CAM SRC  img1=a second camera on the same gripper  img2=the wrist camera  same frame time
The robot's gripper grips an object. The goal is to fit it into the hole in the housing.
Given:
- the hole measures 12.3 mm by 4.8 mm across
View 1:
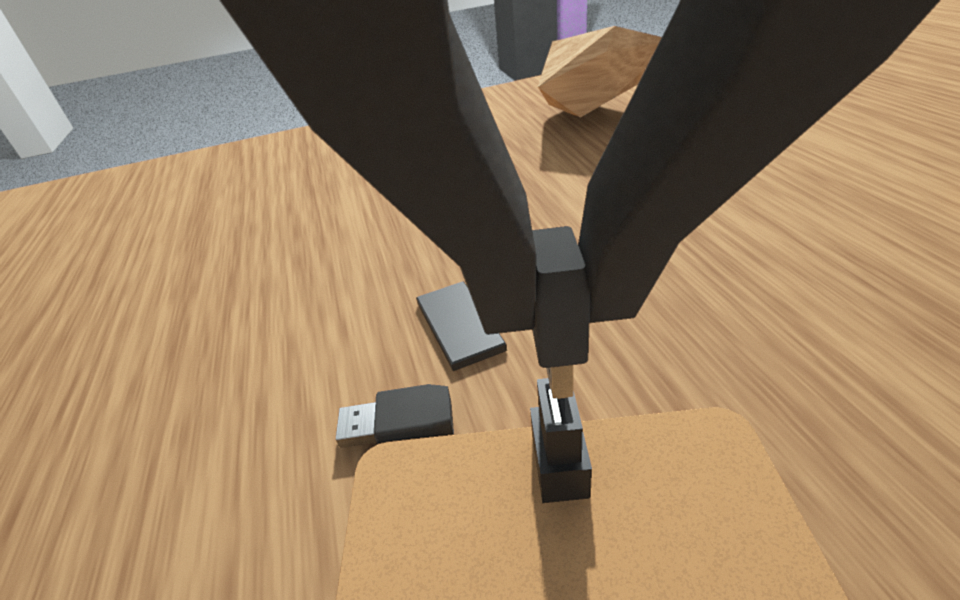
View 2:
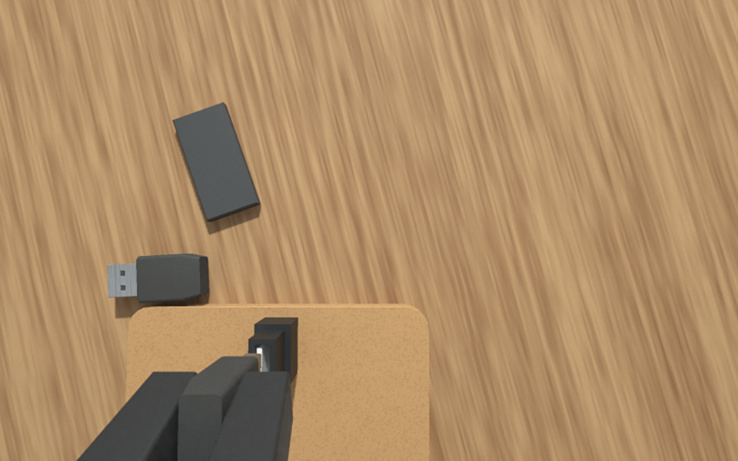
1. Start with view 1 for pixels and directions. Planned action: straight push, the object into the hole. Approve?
Yes. It's lined up and straight, so guide it straight in.

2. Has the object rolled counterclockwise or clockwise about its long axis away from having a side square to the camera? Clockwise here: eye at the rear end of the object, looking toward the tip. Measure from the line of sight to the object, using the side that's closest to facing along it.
counterclockwise
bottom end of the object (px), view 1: (558, 377)
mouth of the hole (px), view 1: (558, 402)
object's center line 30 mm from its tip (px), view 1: (556, 268)
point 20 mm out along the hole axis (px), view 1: (557, 340)
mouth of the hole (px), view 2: (261, 365)
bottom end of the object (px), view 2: (253, 375)
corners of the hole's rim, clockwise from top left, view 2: (253, 344), (270, 344), (269, 387), (253, 387)
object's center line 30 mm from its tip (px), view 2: (209, 422)
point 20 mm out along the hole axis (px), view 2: (239, 389)
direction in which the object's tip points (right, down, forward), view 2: [0.00, 0.05, 1.00]
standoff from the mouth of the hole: 9 mm
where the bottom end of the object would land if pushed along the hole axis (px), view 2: (261, 366)
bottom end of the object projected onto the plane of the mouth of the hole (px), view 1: (558, 403)

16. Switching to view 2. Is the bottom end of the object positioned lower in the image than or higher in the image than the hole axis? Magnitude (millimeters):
0 mm
